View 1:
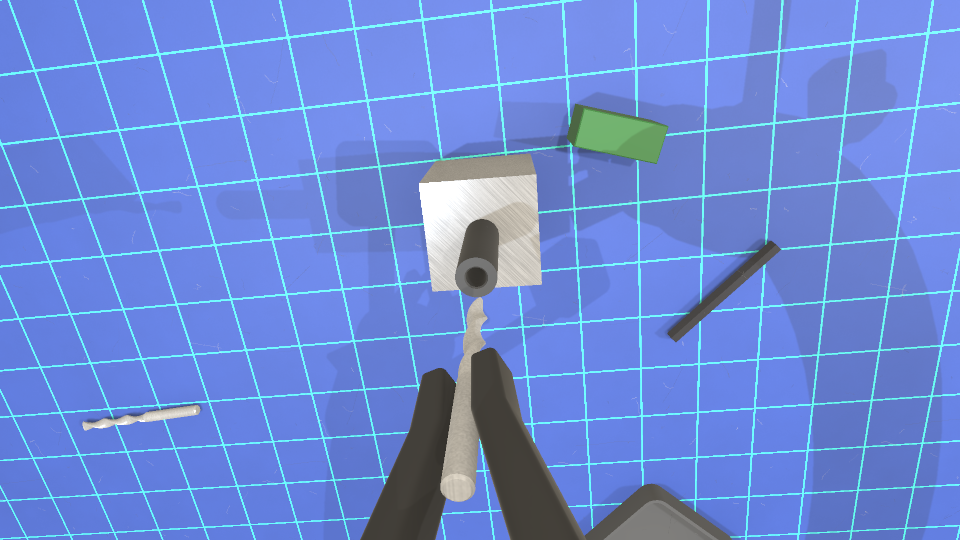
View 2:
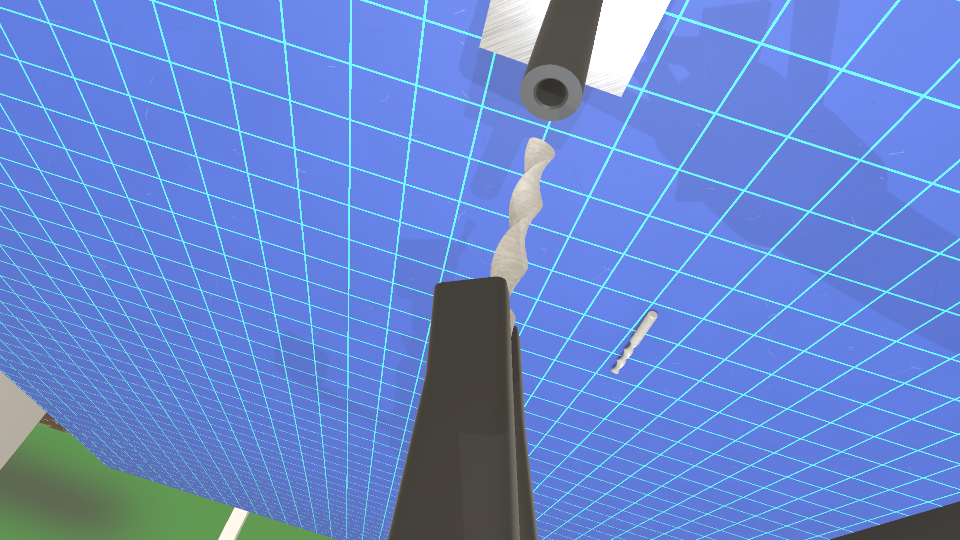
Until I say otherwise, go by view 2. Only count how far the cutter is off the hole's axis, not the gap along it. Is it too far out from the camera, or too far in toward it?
Too far in toward the camera, 2 mm.

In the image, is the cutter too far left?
No
